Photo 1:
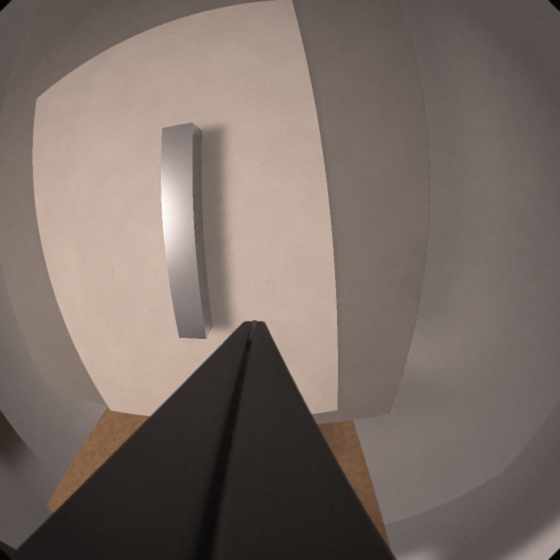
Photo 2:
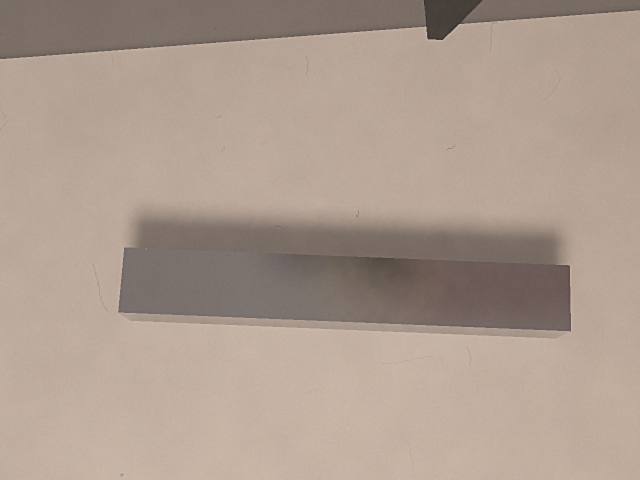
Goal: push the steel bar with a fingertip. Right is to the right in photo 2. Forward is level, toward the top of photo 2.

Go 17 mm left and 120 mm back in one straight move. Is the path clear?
Yes.
